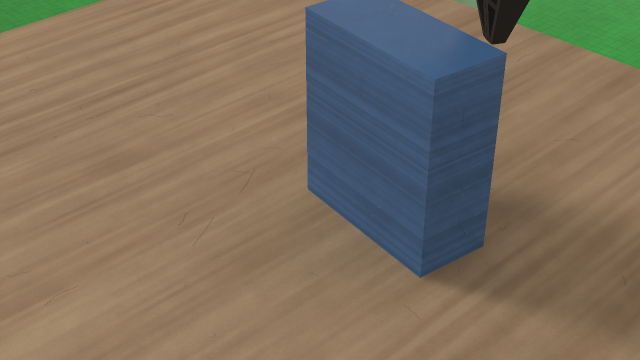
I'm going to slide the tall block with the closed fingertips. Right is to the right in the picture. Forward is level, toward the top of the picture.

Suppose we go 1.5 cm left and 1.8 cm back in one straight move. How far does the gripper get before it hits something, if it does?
About 1.3 cm
